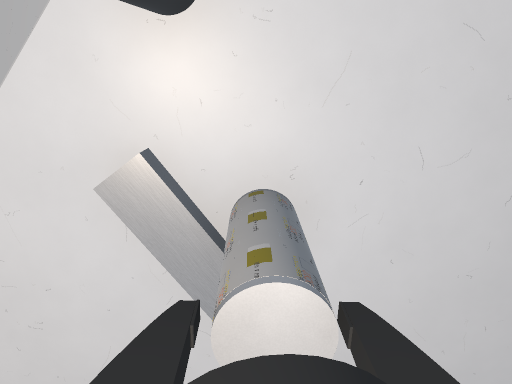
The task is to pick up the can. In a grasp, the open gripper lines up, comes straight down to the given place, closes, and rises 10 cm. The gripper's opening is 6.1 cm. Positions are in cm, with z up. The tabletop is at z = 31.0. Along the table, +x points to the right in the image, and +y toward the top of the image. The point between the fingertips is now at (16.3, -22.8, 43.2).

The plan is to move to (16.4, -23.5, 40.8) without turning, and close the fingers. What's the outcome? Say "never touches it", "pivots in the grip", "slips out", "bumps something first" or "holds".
holds

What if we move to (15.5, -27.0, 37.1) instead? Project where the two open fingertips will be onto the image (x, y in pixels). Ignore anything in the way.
(204, 307) and (298, 308)

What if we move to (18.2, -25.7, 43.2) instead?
(244, 362) and (374, 363)

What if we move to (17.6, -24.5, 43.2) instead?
(232, 340) and (365, 341)

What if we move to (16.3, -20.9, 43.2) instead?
(198, 269) and (341, 271)

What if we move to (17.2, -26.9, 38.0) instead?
(230, 314) and (327, 315)

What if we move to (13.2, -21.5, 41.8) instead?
(138, 267) and (268, 269)

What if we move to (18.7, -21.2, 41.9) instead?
(254, 261) and (384, 262)
